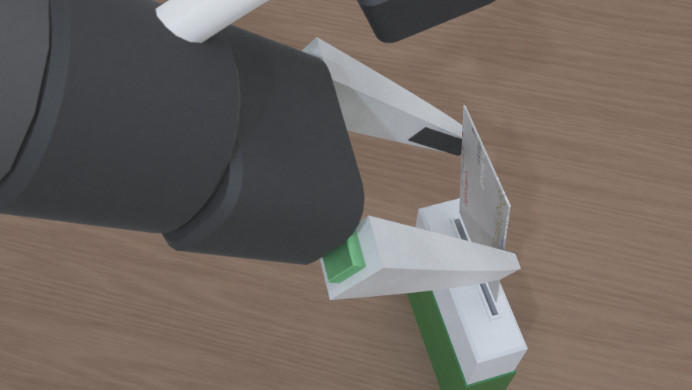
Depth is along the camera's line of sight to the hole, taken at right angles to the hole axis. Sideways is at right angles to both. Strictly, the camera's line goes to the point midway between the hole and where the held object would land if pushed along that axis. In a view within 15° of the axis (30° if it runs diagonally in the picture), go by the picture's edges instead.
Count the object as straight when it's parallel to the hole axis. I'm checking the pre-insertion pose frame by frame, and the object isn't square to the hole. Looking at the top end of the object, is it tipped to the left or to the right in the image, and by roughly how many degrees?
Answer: To the left, about 7°
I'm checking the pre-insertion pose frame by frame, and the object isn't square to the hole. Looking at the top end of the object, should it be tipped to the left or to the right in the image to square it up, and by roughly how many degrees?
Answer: To the right, about 7°
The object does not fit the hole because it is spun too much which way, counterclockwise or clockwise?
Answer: clockwise
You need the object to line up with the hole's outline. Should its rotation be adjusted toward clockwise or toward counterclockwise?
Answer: It should be adjusted toward counterclockwise.
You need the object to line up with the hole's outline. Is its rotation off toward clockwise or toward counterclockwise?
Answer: It's off toward clockwise.
